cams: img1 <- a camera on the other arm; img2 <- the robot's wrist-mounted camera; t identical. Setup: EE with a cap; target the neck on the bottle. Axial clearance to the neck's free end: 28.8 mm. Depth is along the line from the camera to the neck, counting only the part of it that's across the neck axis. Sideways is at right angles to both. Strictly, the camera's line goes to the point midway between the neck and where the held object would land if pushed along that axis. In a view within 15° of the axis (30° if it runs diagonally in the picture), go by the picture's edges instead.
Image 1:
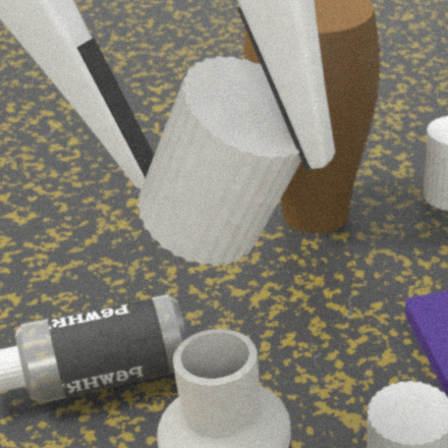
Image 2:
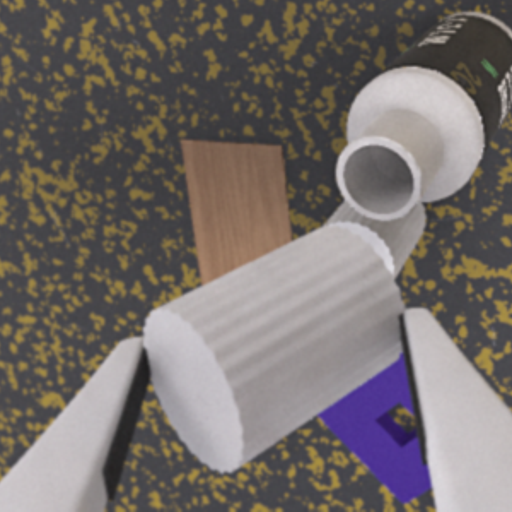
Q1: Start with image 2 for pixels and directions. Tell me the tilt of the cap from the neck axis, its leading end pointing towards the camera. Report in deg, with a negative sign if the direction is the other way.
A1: 17
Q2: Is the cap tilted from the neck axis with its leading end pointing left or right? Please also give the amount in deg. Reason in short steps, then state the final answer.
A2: Leading end at [353, 296]
30 mm back along its center line: [190, 390]
If it were straight, that would be at [270, 418]
The difference has a component of 81.4 px left
At about 7.74 px/mm, that's 81.4 / 7.74 = 10.5 mm
Its tail end leans asin(10.5 / 30) = 20° that way, so its leading end points right
Answer: 20° right
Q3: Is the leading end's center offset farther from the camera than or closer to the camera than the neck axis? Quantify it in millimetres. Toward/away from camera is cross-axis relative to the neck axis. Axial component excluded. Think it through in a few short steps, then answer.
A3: Image 2: leading end at [353, 296], neck at [378, 179]
Image 1: leading end at [199, 216], neck at [215, 355]
Let g be the gap along the axis, d the offset away from image 2's camera, and s the offset to the right in image 2
s ≈ 8.3 mm
In image 2 it looks 16.5 mm out along the axis: 0.5 g + 0.86 d - 0.04 s = 16.5
In image 1 it looks 27.1 mm out along the axis: 0.74 g + 0.18 d + 0.65 s = 27.1
Solving: g = 28.6 mm, d = 2.9 mm
Answer: 2.9 mm farther
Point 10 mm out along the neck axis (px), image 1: [210, 318]
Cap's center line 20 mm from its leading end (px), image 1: [232, 145]
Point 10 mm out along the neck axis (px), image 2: [360, 202]
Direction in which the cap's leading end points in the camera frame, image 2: [0.71, -0.27, 0.65]
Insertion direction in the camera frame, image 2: [0.32, -0.30, 0.90]
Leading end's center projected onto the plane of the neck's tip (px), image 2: [406, 216]
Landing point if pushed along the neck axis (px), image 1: [213, 327]
